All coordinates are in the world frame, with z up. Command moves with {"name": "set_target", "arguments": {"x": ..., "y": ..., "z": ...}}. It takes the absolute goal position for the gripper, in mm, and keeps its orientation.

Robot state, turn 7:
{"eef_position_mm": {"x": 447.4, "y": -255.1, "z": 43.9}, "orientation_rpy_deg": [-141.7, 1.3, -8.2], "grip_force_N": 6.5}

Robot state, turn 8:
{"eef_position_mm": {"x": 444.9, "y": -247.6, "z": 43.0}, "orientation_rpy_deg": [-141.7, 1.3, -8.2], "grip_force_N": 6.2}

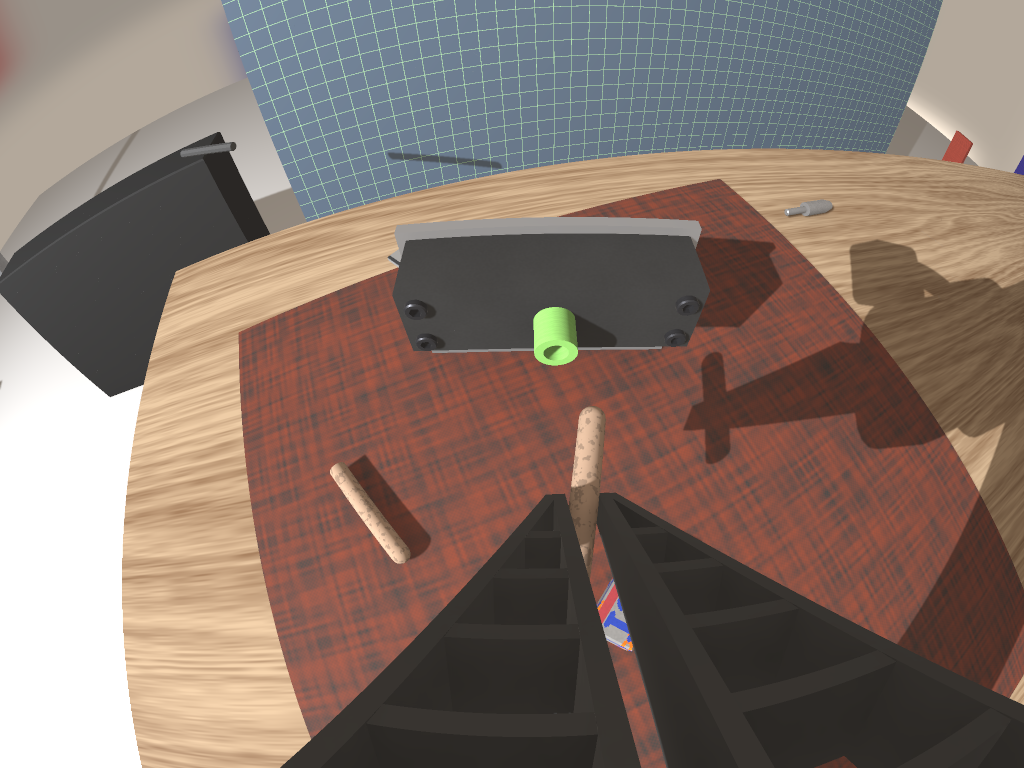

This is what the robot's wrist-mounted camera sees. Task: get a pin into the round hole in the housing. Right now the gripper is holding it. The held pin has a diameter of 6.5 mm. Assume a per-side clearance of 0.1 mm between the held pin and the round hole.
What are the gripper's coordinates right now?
{"x": 444.9, "y": -247.6, "z": 43.0}

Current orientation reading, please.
[-141.7, 1.3, -8.2]
